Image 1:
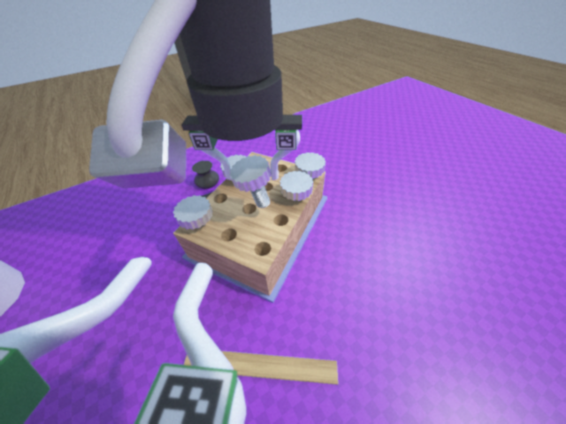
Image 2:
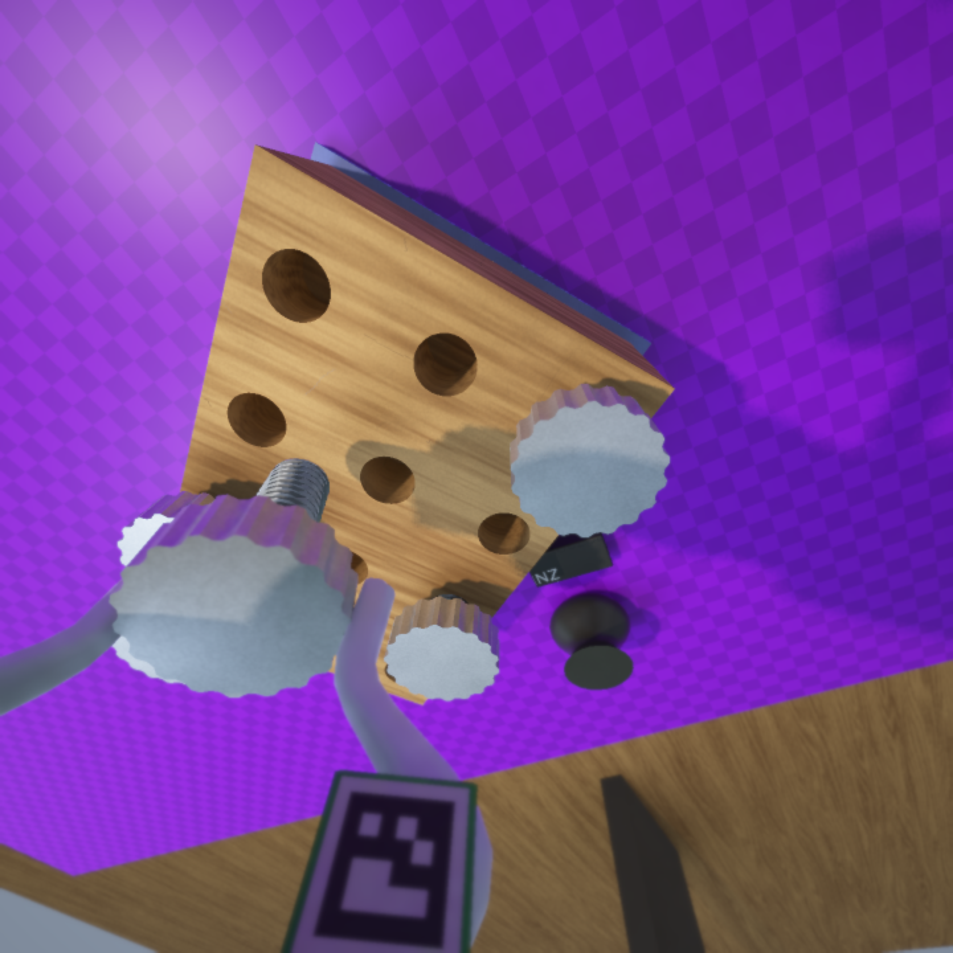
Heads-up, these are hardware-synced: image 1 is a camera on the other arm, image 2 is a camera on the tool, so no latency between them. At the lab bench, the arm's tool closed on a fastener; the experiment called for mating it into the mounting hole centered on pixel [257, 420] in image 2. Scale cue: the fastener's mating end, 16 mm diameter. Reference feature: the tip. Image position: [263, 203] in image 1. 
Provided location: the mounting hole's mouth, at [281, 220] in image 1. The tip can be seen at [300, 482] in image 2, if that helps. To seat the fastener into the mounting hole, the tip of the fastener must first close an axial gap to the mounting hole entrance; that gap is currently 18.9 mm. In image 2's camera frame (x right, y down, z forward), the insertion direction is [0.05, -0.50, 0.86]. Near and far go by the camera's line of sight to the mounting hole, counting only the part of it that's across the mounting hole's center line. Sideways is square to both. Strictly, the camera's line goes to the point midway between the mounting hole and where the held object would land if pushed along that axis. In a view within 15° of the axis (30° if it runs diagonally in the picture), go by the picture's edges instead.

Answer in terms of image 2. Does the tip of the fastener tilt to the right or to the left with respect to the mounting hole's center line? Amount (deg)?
left, 5.4°
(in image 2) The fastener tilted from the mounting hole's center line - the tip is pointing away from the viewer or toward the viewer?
away
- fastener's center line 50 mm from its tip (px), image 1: [248, 168]
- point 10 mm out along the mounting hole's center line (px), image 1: [280, 214]
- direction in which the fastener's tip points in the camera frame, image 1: [0.21, 0.62, 0.75]
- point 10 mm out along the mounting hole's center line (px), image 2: [240, 435]
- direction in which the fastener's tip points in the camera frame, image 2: [-0.12, -0.47, 0.87]
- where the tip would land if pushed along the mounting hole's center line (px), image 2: [324, 451]
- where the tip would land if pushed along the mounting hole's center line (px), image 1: [264, 214]
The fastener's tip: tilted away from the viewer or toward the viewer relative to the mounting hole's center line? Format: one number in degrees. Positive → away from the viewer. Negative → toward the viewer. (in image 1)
1.0
